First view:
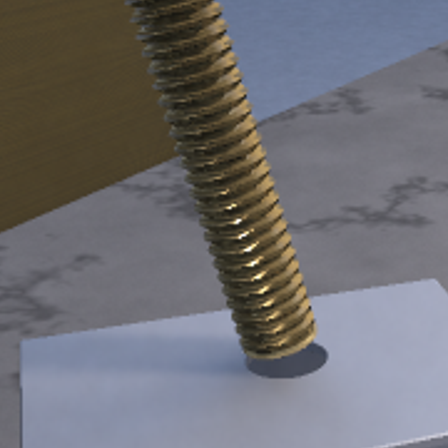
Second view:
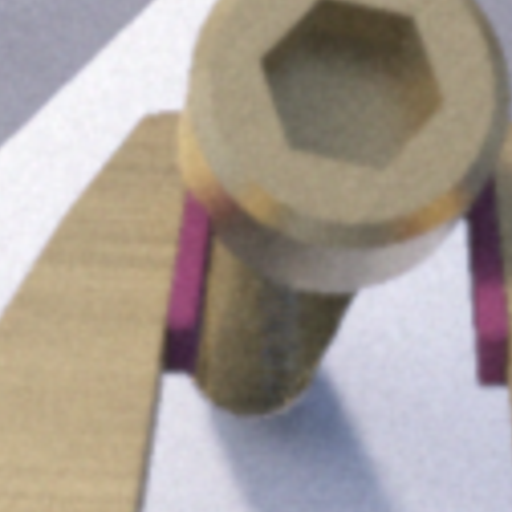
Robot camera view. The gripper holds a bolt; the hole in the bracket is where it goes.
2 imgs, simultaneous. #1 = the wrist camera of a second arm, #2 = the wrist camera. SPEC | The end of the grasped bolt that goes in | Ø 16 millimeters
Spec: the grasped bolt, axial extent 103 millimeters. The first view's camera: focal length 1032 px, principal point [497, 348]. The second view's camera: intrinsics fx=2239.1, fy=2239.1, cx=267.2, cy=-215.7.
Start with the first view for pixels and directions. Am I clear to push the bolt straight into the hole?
No. Swing the bolt's back end 11° right, pivoting on its bottom. Move the bolt 0.0008 m right and 0.0008 m toward the camera. Then push it straight in.
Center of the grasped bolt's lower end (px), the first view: [281, 341]
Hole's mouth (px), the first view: [286, 358]
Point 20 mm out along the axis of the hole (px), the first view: [278, 267]
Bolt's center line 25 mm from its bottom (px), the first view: [245, 227]
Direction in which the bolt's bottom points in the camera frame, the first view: [0.17, 0.86, 0.48]
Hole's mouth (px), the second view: [252, 351]
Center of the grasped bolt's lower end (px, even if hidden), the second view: [250, 349]
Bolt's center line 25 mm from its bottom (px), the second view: [268, 303]
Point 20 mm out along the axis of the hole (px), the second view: [248, 286]
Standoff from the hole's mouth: 0.0036 m
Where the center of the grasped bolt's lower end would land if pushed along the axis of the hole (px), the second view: [251, 360]
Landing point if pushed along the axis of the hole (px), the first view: [282, 356]
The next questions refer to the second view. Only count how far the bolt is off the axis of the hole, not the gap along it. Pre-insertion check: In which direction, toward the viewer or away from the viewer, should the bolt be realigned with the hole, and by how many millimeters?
Away from the viewer, 1.1 mm
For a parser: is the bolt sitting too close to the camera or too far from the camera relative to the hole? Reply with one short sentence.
It is too close to the camera.
